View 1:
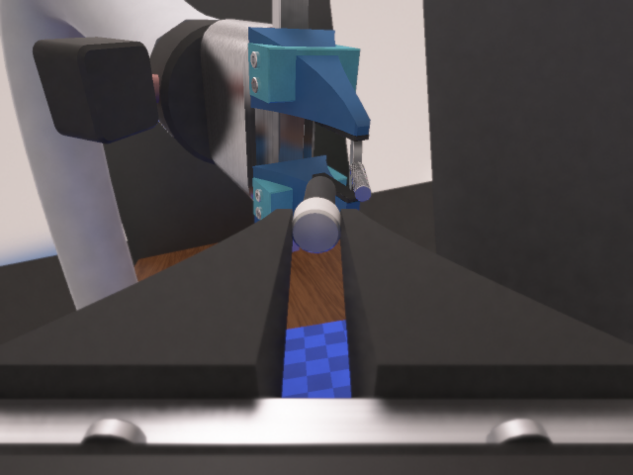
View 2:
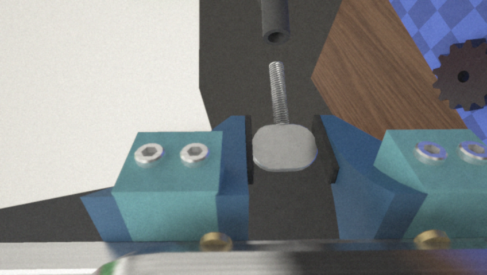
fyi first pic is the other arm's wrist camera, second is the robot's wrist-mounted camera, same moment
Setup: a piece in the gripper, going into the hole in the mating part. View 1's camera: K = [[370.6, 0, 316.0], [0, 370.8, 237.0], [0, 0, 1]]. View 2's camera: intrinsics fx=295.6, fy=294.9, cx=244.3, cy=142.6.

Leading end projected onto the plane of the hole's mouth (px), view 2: (275, 58)
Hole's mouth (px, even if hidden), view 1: (320, 190)
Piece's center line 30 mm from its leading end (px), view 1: (355, 161)
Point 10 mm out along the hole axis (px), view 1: (322, 177)
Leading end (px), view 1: (363, 193)
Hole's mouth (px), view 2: (276, 37)
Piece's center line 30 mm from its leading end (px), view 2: (283, 149)
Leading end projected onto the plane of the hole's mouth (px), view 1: (363, 197)
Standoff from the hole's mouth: 2.4 mm

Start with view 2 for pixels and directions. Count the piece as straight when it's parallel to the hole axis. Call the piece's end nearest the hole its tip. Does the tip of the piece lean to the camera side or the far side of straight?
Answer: It leans to the far side, by 2°.

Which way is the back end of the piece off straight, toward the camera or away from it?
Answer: Toward the camera, by 2°.

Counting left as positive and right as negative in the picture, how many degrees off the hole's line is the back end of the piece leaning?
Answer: -2°

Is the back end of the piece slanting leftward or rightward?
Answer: It slants rightward.

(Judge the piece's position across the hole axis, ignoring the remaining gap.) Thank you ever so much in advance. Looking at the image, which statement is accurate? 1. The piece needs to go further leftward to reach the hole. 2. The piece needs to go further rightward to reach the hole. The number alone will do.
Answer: 2

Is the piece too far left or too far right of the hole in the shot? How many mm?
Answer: Left, 0.6 mm
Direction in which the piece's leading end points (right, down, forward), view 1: [-0.02, 0.49, -0.87]
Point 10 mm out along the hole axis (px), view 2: (278, 67)

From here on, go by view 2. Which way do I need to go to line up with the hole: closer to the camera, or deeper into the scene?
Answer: Closer to the camera.

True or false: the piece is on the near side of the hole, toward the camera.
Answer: False
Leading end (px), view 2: (276, 65)

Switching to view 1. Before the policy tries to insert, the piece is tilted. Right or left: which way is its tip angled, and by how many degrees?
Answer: Right, 2 degrees
